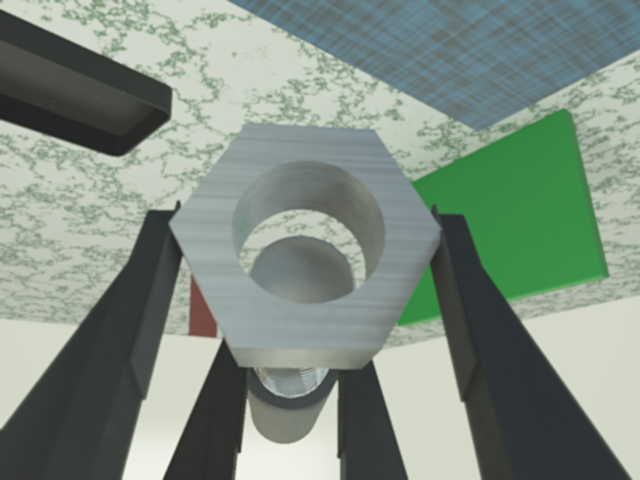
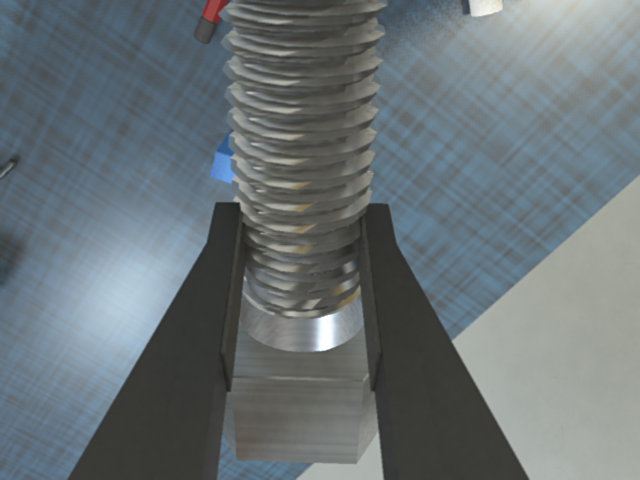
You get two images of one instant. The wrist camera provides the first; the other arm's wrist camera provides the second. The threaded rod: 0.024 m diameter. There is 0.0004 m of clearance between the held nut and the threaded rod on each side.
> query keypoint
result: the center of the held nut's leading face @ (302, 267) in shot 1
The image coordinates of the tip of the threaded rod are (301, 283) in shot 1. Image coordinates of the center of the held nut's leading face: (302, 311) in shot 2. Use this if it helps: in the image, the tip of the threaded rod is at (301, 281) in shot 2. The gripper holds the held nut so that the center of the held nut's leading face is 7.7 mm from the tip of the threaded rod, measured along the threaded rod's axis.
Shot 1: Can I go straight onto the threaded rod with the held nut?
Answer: Not yet. Swing the held nut's tail end 5 degrees further from the camera, pivoting on its leading end. Then slide it straight on.
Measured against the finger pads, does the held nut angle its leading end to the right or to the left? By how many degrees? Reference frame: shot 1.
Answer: 3 degrees left
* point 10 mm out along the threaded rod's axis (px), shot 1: (304, 265)
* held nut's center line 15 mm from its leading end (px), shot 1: (307, 240)
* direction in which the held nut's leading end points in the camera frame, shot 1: [-0.08, 0.35, 0.93]
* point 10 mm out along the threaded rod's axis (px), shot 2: (301, 321)
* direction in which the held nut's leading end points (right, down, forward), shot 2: [0.03, -0.88, -0.48]
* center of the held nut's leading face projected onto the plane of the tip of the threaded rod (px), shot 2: (302, 280)
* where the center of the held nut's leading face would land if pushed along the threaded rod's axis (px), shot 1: (300, 282)
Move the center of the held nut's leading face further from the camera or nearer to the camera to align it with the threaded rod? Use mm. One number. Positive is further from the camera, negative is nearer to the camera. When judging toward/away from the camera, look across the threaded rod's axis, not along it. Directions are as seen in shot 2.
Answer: -0.4
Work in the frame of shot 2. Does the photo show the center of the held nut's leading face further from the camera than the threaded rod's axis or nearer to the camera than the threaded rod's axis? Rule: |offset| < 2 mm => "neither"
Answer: neither
